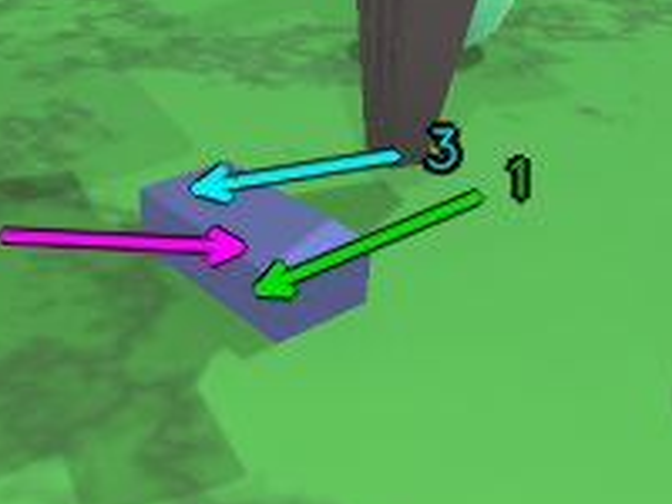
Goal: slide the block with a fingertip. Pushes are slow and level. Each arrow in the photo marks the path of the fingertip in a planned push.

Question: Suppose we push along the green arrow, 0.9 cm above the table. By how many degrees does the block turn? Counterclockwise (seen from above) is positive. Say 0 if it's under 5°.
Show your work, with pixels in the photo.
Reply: The push goes from (476, 197) to (260, 289).
In the photo, it goes mostly left.
The center of mass is at (250, 243). Projected to the push's height, it's at (250, 234).
The push's line passes below the center of mass.
Pushing left, below the center of mass, turns it clockwise.
Answer: -52
